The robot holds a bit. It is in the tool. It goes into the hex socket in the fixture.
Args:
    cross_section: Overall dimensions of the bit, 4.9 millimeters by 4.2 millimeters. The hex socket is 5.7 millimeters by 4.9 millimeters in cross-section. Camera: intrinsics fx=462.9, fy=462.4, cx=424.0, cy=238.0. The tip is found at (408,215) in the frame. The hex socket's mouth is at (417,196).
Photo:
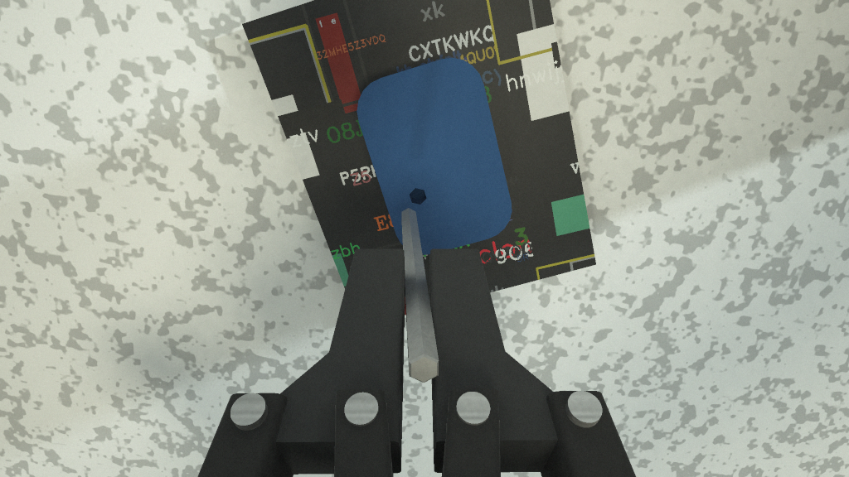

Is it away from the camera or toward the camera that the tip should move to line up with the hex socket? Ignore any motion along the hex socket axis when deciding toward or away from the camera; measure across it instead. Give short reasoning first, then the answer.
Tip at (408,215), hex socket at (417,196)
Gap along the axis ≈ 12.1 mm
Pushed straight in, it lands at (409,204)
Its miss has a component of 8.1 px away from the camera
Scale that way ≈ 3.02 px/mm
Offset = 8.1 / 3.02 = 2.7 mm
Answer: toward
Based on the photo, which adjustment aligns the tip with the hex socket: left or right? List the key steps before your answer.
Tip at (408,215), hex socket at (417,196)
Gap along the axis ≈ 12.1 mm
Pushed straight in, it lands at (409,204)
Its miss has a component of 8.4 px left
Scale that way ≈ 3.13 px/mm
Offset = 8.4 / 3.13 = 2.7 mm
Answer: right
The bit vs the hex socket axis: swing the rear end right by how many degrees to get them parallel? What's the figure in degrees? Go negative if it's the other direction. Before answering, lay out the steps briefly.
Tip at (408,215)
50 mm back along its center line: (415,288)
If it were straight, that would be at (404,291)
The difference has a component of 11.4 px right
At about 5.15 px/mm, that's 11.4 / 5.15 = 2.2 mm
Its rear end leans asin(2.2 / 50) = 3° that way, so its tip points left
Answer: -3
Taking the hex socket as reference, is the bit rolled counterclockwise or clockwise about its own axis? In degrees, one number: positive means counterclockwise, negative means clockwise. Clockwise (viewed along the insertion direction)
-16
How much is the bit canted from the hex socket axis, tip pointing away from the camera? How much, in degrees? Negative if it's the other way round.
1
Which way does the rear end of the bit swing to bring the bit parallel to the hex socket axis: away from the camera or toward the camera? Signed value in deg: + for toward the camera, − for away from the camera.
-1
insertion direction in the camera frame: [-0.02, -0.34, 0.94]
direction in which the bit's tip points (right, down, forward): [-0.06, -0.33, 0.94]
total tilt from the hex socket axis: 3 degrees
